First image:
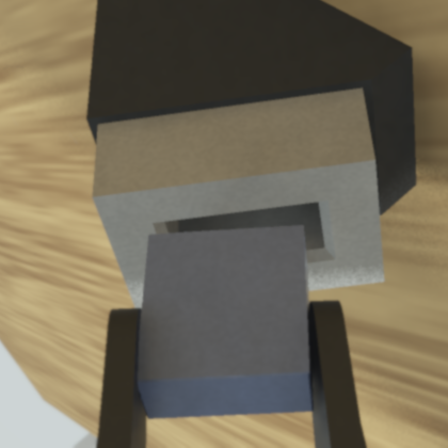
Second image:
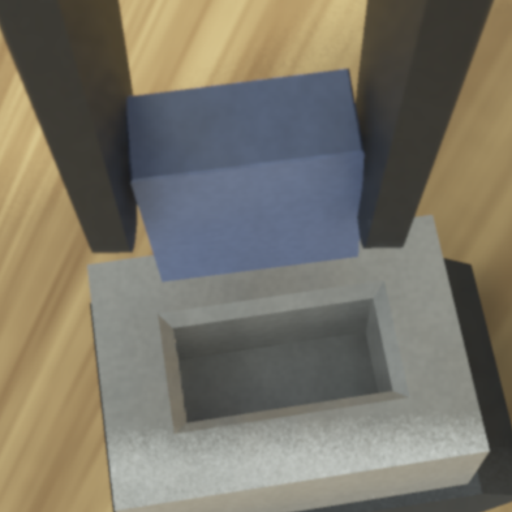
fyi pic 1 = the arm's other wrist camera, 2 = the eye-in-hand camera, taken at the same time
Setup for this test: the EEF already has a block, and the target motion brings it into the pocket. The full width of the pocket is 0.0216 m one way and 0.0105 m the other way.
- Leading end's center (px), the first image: [229, 249]
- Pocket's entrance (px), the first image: [246, 241]
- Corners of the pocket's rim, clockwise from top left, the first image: [164, 228], [319, 208], [325, 255], [178, 273]
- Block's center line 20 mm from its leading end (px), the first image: [226, 385]
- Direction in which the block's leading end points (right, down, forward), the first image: [0.01, -0.73, 0.68]
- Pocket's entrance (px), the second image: [282, 354]
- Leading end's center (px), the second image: [255, 232]
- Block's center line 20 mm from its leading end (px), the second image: [242, 132]
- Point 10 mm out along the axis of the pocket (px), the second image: [283, 320]
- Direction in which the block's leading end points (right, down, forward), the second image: [0.04, 0.41, 0.91]
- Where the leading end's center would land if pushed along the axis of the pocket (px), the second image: [255, 268]
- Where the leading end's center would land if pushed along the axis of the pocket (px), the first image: [227, 196]
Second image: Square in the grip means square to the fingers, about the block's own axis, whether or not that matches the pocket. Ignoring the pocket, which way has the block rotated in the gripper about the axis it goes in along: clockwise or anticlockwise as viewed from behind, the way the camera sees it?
anticlockwise
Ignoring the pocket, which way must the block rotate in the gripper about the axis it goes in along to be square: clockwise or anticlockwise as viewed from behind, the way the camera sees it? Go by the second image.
clockwise
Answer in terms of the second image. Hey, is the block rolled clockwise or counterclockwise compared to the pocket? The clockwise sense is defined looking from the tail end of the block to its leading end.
Clockwise
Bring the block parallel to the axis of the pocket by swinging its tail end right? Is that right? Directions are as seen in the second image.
Yes
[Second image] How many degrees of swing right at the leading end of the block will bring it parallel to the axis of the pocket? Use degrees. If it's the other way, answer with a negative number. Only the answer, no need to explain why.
-3
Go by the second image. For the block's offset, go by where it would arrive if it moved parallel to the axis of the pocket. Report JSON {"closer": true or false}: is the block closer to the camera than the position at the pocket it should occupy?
{"closer": false}
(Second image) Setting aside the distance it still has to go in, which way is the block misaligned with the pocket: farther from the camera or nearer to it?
Farther
